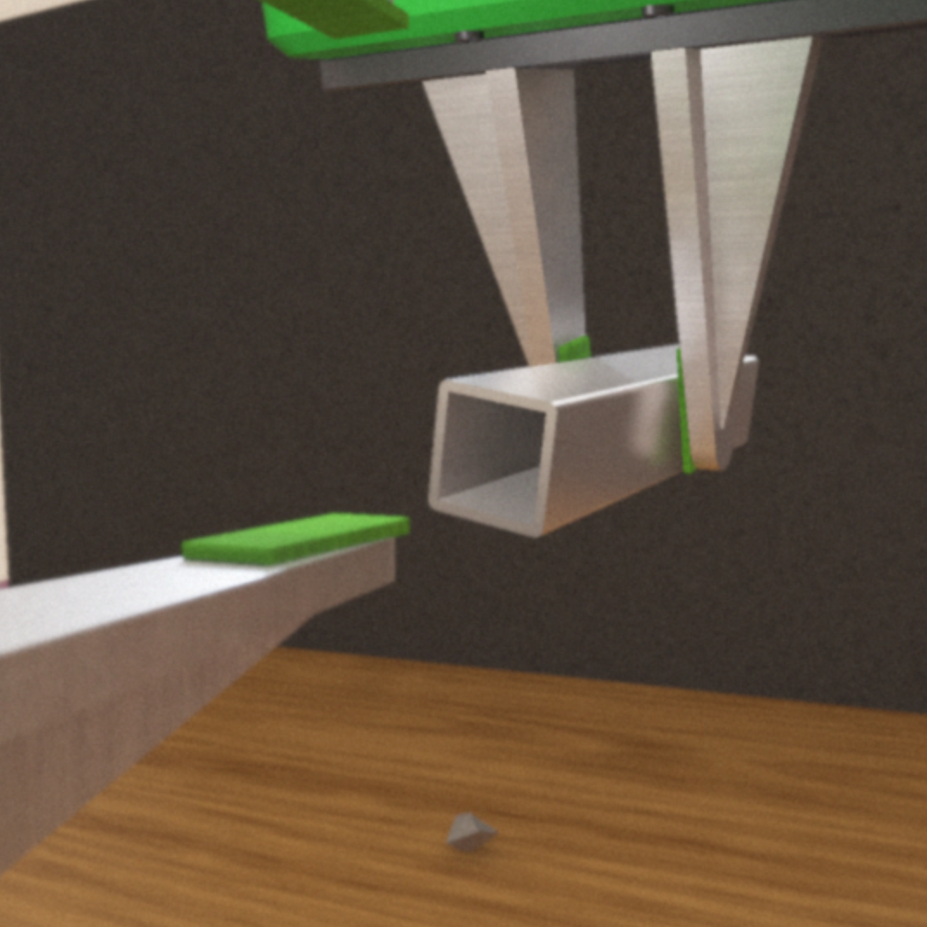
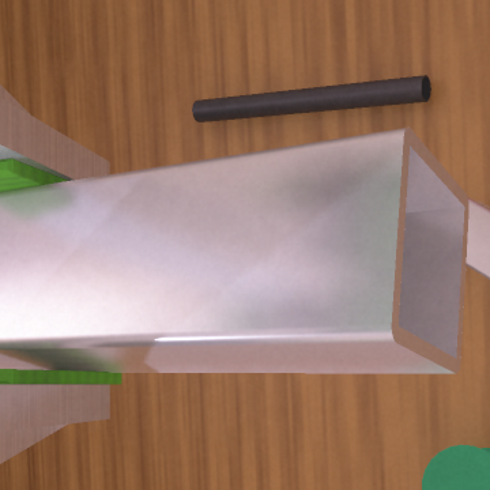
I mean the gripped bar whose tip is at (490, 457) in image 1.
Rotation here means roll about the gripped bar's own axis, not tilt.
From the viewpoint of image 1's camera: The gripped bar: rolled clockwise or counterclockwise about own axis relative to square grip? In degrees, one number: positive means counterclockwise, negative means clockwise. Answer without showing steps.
-8

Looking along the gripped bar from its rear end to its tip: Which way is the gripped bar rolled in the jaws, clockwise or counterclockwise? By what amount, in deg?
Counterclockwise, 8°
